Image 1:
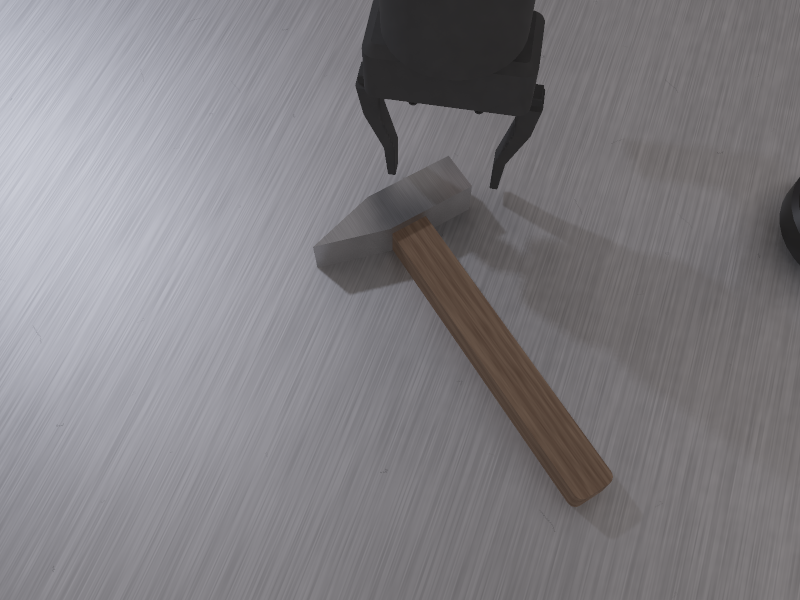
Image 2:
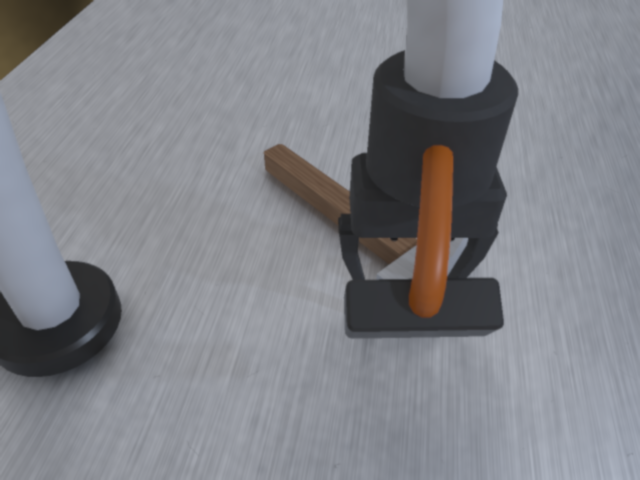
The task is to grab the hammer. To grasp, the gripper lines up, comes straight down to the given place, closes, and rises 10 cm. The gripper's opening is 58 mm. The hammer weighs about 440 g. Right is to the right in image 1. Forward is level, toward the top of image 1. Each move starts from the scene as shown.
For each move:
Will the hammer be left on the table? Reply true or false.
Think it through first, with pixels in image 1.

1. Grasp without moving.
Open fingertips: [396, 168] and [490, 181]
Their height above the table: 10 mm
Way in: clear.
The fingers overlap it by 16 mm from their tips.
They meet a corner or a slope.
That's too steep for friction to hold.
Answer: true

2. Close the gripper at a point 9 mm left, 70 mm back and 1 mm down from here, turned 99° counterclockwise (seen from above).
Open fingertips: [429, 322] and [430, 233]
Their height above the table: 9 mm
Way in: a finger hits the hammer at [422, 211].
Answer: true
